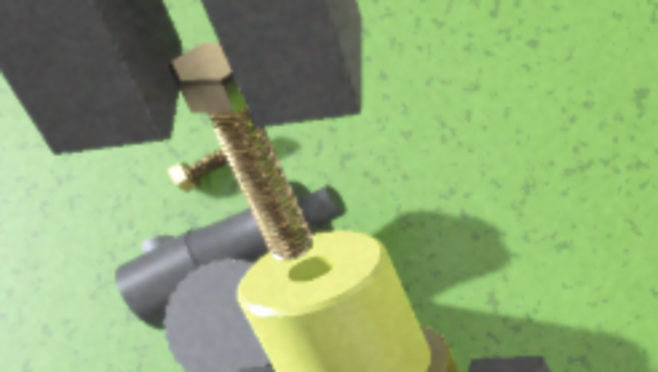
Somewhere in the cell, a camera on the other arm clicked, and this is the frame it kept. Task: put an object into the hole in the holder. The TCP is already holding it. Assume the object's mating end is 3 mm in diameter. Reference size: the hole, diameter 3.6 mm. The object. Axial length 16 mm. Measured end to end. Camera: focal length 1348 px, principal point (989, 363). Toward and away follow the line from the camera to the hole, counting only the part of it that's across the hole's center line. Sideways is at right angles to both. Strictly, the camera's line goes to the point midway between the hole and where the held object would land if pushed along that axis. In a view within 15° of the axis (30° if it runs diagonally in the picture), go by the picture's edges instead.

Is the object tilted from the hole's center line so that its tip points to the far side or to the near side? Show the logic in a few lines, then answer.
If it were straight, the object would be seen about 62° from end-on
It's seen about 52° from end-on
Its back end leans 62 - 52 = 10° to the near side, so its tip points to the far side
Answer: far side
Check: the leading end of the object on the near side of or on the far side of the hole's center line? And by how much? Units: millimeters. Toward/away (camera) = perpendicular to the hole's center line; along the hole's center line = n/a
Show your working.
Tip at (293, 248), hole at (311, 268)
Gap along the axis ≈ 4.3 mm
Pushed straight in, it lands at (316, 295)
Its miss has a component of 26.4 px to the near side
Scale that way ≈ 6.62 px/mm
Offset = 26.4 / 6.62 = 4.0 mm
Answer: 4.0 mm to the near side
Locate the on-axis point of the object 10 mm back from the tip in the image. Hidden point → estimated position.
(244, 137)
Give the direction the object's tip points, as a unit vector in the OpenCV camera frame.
[-0.04, 0.69, 0.73]
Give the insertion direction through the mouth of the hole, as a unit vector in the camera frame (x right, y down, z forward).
[0.08, 0.77, 0.63]
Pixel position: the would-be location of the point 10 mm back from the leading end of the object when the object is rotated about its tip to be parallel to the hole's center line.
(234, 127)
